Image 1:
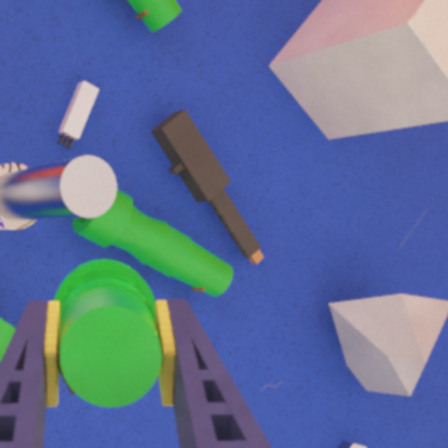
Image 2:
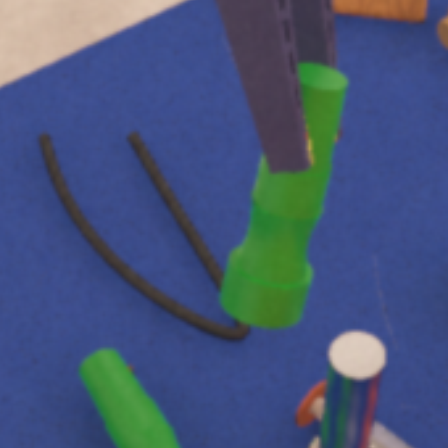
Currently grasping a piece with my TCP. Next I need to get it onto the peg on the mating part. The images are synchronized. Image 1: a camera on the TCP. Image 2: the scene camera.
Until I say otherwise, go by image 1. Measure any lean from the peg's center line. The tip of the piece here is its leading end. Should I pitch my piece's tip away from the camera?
No.

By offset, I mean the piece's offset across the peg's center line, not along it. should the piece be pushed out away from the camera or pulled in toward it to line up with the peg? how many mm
pulled in toward the camera, 3 mm

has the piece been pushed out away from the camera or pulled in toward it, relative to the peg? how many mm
pushed out away from the camera, 3 mm
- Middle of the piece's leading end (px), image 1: (103, 307)
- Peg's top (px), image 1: (89, 186)
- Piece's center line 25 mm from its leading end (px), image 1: (105, 318)
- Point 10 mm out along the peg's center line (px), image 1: (104, 184)
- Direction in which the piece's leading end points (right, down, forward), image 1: [0.02, 0.00, 1.00]
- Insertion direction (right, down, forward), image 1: [-0.40, 0.01, 0.91]
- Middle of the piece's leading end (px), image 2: (260, 306)
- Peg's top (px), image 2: (357, 354)
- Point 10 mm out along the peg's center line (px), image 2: (360, 336)
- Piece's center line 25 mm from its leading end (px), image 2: (277, 238)
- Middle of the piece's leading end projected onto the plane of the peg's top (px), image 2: (259, 318)
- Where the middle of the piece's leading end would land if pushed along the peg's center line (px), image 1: (93, 305)
